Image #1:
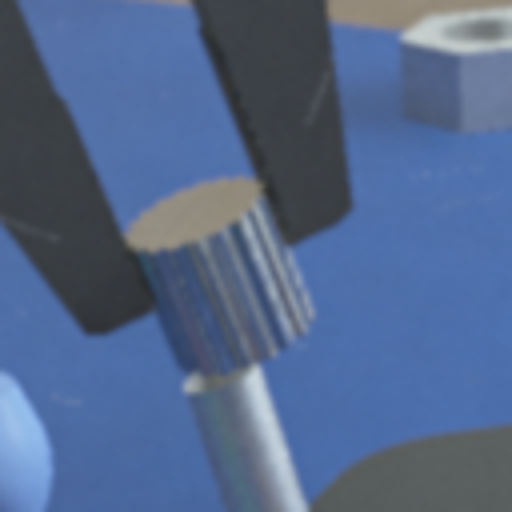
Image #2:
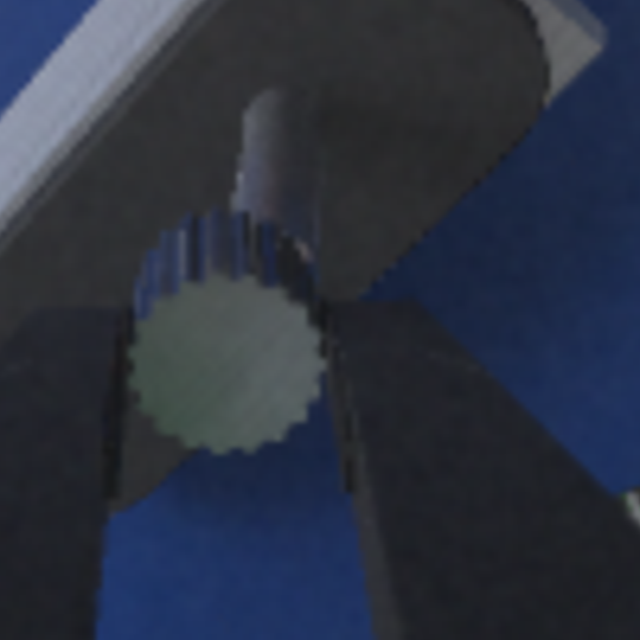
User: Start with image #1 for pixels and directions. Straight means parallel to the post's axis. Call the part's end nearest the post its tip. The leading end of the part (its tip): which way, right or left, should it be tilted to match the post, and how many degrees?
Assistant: Left, 4°
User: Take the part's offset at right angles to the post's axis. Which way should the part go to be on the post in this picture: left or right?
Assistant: left
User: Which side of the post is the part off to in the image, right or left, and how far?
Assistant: Right, 3.9 mm
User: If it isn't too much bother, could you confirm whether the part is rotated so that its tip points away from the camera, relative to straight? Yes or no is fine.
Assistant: Yes
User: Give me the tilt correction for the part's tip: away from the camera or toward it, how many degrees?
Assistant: Toward the camera, 10°
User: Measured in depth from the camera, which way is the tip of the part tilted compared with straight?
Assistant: Away from the camera
